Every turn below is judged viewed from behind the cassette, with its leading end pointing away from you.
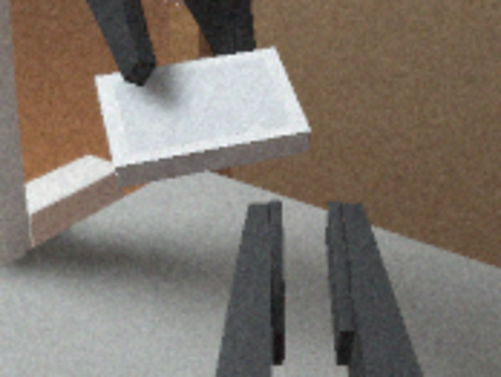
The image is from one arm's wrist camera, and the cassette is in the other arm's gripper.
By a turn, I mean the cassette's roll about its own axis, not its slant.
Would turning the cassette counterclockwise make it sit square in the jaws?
Yes
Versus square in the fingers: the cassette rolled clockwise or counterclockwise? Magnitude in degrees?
30.7° clockwise
